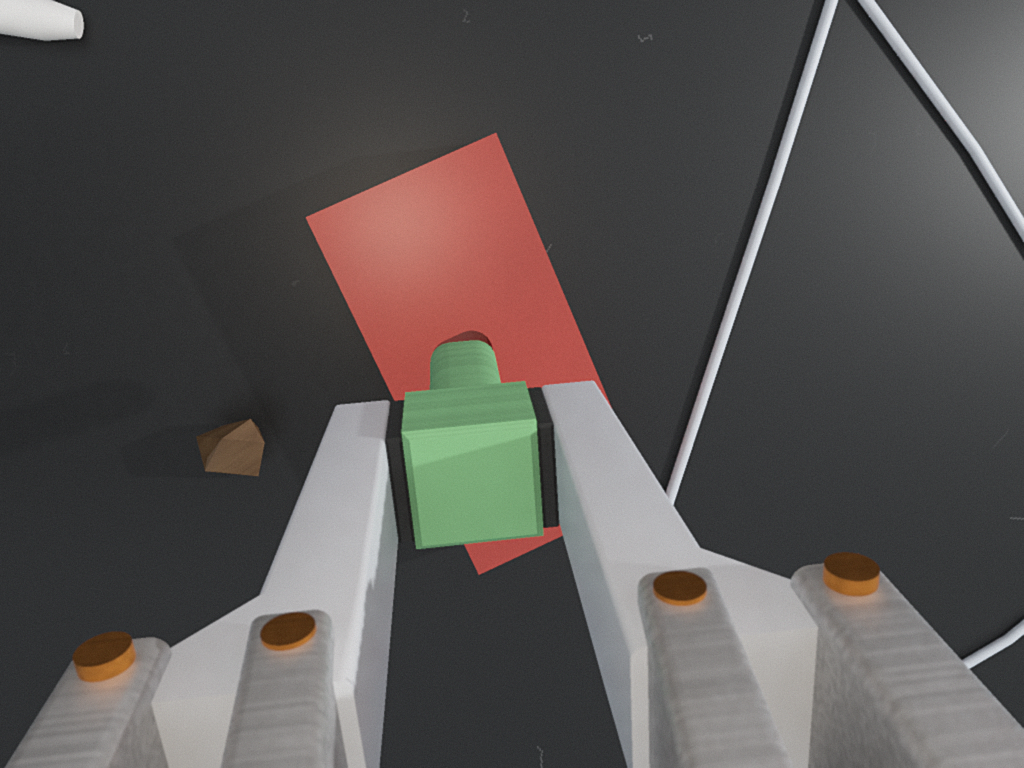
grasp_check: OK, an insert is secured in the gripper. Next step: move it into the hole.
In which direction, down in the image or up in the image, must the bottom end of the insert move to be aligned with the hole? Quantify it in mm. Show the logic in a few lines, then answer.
Tip at (463, 361), hole at (462, 356)
Gap along the axis ≈ 29.0 mm
Pushed straight in, it lands at (453, 341)
Its miss has a component of 15.5 px up in the image
Scale that way ≈ 4.3 px/mm
Offset = 15.5 / 4.3 = 3.6 mm
Answer: Down, 3.6 mm

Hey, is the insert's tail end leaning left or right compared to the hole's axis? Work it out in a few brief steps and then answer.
Tip at (463, 361)
50 mm back along its center line: (473, 476)
If it were straight, that would be at (490, 420)
The difference has a component of 16.8 px left
At about 7.14 px/mm, that's 16.8 / 7.14 = 2.4 mm
Its tail end leans asin(2.4 / 50) = 3° that way, so its tip points right
Answer: Left

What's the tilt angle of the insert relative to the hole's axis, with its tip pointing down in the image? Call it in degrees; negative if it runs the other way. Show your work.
Tip at (463, 361)
50 mm back along its center line: (473, 476)
If it were straight, that would be at (490, 420)
The difference has a component of 56.5 px down in the image
At about 6.93 px/mm, that's 56.5 / 6.93 = 8.2 mm
Its tail end leans asin(8.2 / 50) = 9° that way, so its tip points up in the image
Answer: -9

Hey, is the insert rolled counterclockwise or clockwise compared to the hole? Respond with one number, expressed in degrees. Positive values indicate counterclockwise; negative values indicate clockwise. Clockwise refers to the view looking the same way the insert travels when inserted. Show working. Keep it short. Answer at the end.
Across its tip, its midline runs from (430, 364) to (495, 358)
Matched to the hole, that would run from (433, 374) to (492, 349)
So it's rolled about 19° clockwise
Answer: -19

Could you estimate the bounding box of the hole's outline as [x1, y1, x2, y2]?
[431, 330, 493, 382]

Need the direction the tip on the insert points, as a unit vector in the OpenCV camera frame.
[-0.09, -0.35, 0.93]
